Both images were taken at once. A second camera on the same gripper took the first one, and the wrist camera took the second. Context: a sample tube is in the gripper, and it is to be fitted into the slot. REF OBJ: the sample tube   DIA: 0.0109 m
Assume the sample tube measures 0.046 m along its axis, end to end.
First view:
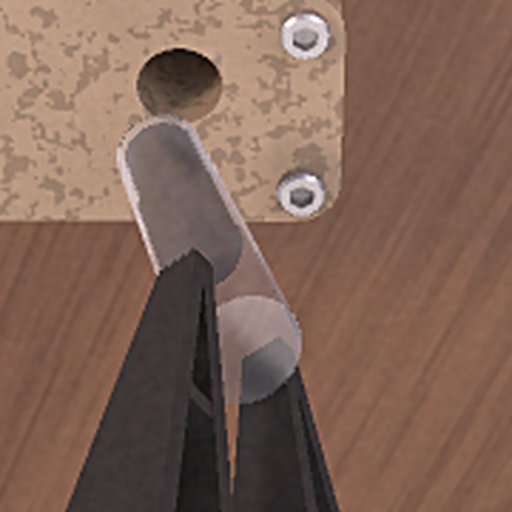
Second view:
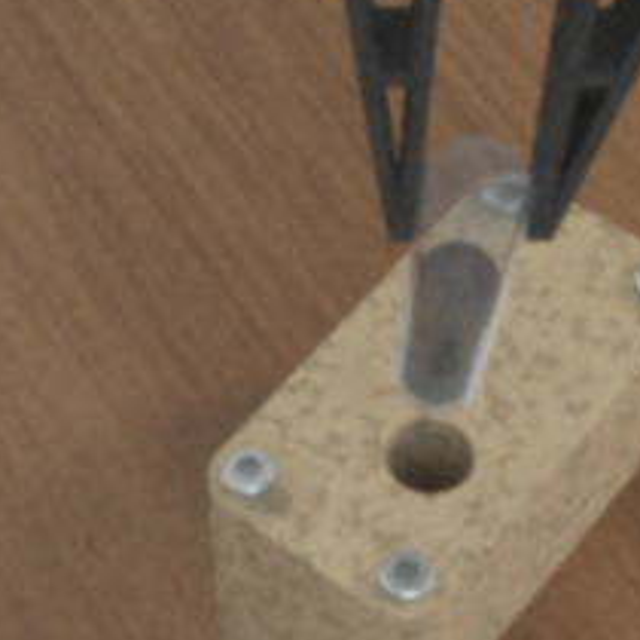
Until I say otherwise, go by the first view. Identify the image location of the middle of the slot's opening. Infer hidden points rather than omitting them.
[179, 86]

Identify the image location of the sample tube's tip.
[158, 151]

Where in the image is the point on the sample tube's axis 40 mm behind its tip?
[231, 317]

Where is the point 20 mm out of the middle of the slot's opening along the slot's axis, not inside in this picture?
[173, 172]

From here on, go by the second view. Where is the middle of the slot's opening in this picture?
[429, 456]

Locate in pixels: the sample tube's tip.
[436, 374]

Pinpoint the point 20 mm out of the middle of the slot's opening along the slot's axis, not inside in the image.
[443, 355]

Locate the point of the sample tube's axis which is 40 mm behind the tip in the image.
[470, 219]

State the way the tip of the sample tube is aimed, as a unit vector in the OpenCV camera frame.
[0.01, 0.15, 0.99]

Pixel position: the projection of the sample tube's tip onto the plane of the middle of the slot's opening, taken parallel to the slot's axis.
[428, 437]

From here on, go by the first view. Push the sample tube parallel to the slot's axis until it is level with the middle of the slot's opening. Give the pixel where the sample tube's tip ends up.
[163, 98]

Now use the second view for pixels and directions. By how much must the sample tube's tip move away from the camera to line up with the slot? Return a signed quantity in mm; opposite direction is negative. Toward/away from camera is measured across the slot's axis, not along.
-2.9

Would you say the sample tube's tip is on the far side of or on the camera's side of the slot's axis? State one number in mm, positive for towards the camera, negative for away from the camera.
-2.9

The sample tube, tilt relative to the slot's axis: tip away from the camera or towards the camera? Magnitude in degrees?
Away, 16°

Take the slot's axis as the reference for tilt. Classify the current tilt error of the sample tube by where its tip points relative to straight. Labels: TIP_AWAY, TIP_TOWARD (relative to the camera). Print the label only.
TIP_AWAY

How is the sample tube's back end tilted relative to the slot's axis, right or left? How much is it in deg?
Right, 2°
